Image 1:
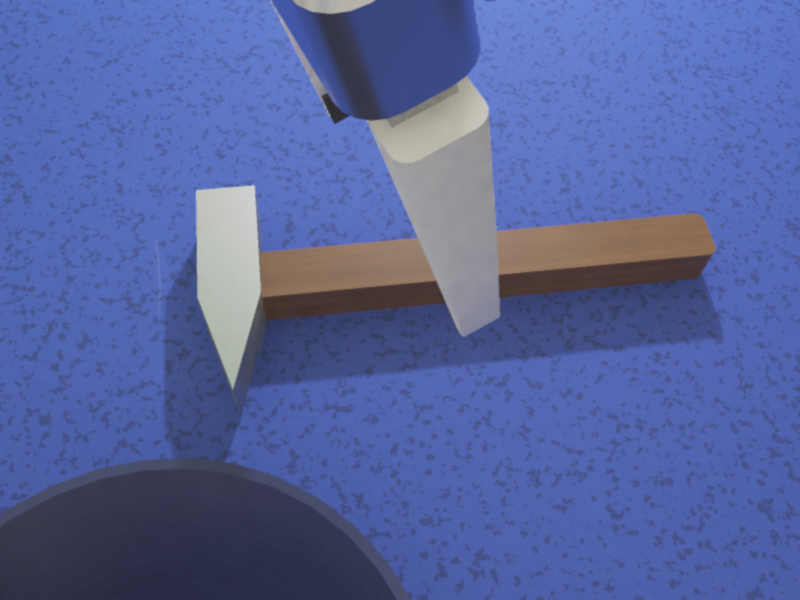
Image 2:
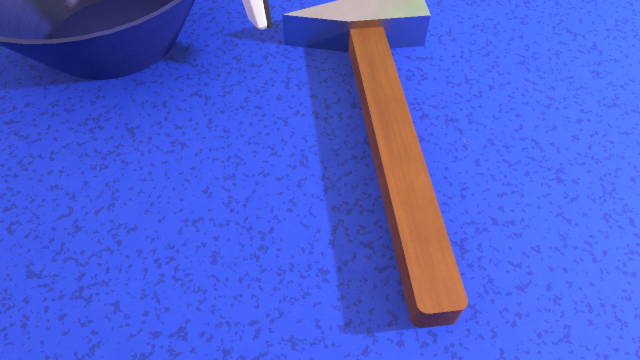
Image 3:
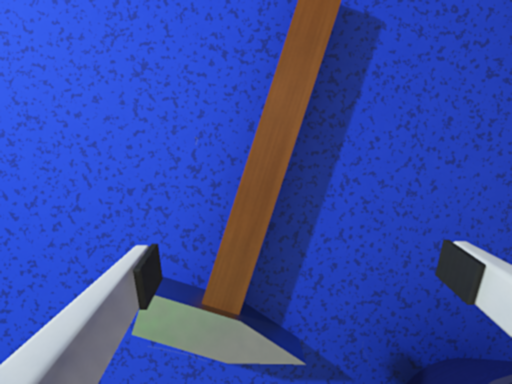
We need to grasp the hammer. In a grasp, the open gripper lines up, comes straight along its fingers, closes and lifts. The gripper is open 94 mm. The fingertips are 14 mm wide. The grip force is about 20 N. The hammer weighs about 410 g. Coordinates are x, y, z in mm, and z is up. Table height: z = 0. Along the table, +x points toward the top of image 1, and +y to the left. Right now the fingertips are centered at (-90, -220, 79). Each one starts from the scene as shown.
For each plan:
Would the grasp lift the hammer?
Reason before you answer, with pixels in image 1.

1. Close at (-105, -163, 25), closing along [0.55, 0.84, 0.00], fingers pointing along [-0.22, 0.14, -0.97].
Open fingertips: (163, 264) and (355, 381)
Their height above the table: 25 mm
Way in: clear.
The fingers overlap it by 2 mm from their tips.
They meet a corner or a slope.
That's too steep for friction to hold.
Answer: No.

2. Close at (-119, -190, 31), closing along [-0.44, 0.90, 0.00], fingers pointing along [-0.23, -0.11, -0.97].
Open fingertips: (201, 393) and (432, 301)
Their height above the table: 31 mm
Way in: clear.
Between the pads: nothing. They close 5 mm short of it.
Answer: No.

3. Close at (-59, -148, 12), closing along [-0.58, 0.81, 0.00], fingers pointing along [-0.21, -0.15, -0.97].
Open fingertips: (133, 295) and (325, 196)
Their height above the table: 12 mm
Way in: clear.
The fingers overlap it by 15 mm from their tips.
Width at the pads: 36 mm
Once gripped, the pads press on it head-on.
Weight: about 410 g
Center of mass: (262, 277)
The pads can hold that.
Answer: Yes.
